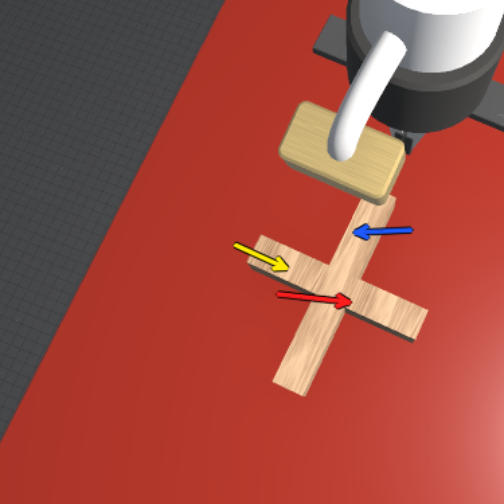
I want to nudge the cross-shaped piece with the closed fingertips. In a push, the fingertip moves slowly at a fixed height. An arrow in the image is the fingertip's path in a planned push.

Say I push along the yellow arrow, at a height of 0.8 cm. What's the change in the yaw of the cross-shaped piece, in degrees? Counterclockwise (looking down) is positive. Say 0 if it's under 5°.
0

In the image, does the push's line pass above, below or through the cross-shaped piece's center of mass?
Through it

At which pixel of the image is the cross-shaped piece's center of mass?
(337, 289)

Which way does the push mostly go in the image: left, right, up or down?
right

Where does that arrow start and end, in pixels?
From (235, 245) to (285, 268)
